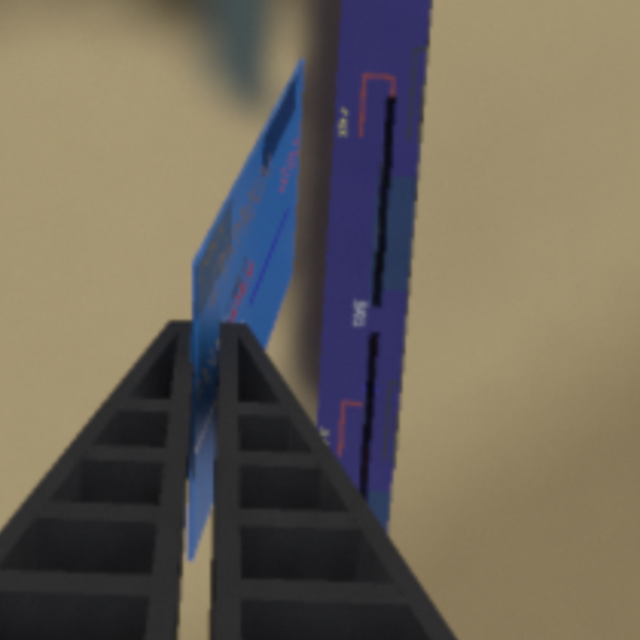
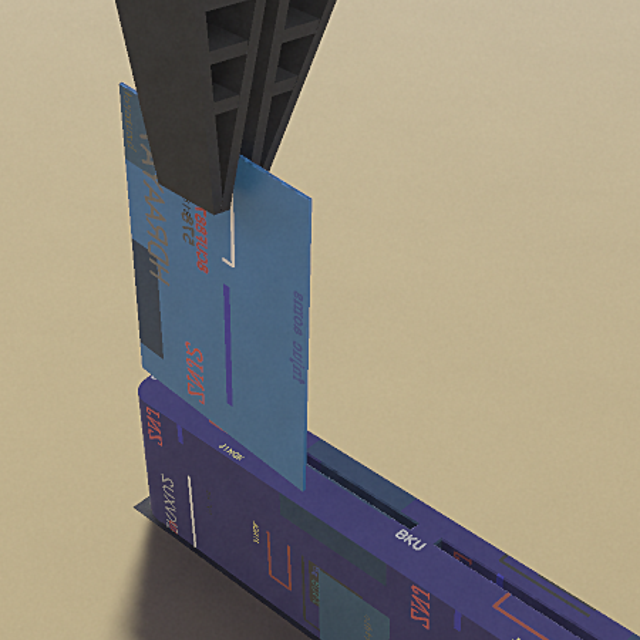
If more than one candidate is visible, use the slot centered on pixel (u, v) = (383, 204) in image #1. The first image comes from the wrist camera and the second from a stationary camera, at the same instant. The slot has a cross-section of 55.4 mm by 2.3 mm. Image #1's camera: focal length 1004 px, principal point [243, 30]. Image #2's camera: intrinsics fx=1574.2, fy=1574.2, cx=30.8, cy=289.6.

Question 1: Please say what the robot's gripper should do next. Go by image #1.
Swing the grasped plastic card's rear end 2.4 deg right and 6.1 deg to the near side, pivoting on its tip. Move the grasped plastic card 22 mm right and 11 mm to the far side. Then guide it straight in.
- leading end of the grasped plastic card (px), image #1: [296, 169]
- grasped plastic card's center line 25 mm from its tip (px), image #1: [274, 222]
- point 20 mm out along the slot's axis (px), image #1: [380, 238]
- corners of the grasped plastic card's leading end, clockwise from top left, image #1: [300, 64], [304, 64], [293, 267], [289, 267]
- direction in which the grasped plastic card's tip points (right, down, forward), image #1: [0.23, -0.31, 0.92]
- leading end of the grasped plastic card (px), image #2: [220, 426]
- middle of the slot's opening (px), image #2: [323, 468]
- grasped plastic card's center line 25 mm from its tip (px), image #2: [217, 352]
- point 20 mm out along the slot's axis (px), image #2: [322, 406]
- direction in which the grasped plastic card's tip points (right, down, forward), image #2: [0.10, 0.72, 0.68]
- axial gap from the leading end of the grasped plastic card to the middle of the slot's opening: 18 mm
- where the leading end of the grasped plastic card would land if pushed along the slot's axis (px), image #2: [224, 482]
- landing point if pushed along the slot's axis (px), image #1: [305, 143]
